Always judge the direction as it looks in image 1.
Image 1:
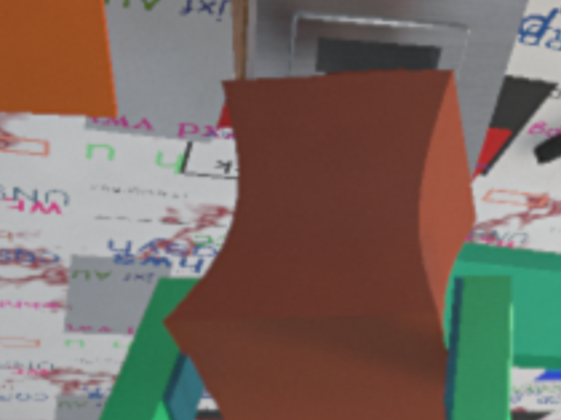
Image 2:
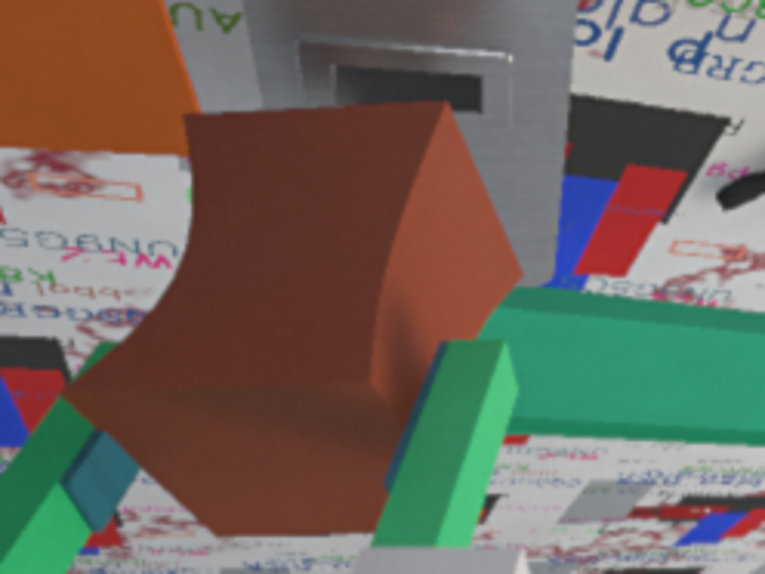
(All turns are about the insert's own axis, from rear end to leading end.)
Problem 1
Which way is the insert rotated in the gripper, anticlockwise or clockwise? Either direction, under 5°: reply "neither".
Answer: neither
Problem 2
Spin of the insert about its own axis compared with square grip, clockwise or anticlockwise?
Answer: anticlockwise
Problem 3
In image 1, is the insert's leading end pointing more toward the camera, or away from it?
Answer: away
